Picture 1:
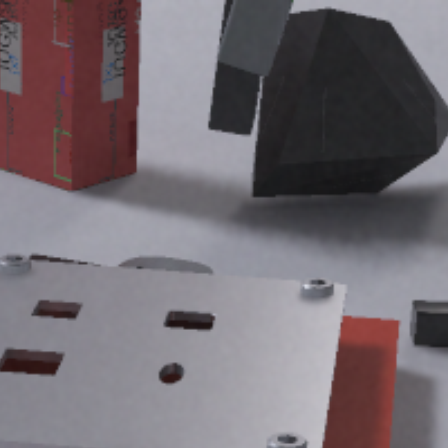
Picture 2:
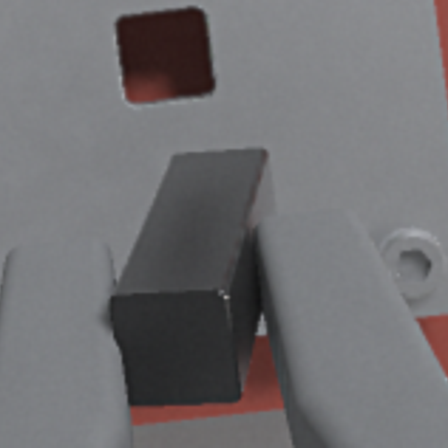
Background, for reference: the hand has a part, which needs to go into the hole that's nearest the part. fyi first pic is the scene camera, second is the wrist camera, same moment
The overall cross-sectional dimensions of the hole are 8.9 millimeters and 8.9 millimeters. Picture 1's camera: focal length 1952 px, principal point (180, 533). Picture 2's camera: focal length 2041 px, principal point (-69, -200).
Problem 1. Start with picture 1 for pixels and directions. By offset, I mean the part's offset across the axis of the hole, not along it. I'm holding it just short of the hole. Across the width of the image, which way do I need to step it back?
To the left.
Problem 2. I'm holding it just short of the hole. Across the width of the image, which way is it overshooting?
To the right.
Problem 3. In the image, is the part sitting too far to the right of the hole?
Yes
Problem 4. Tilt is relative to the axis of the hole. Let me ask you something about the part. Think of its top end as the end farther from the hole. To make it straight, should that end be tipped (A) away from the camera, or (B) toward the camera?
A
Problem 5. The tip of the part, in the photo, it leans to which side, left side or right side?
left
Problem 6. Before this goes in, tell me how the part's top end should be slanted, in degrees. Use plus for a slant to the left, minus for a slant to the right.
+4.8°
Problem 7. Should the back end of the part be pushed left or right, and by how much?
Left, 4.8°
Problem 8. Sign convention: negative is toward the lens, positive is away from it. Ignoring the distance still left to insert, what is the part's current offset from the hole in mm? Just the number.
1.9
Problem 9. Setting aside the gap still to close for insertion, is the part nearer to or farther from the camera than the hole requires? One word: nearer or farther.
farther
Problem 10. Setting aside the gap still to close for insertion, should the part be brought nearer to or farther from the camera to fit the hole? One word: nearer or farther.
nearer
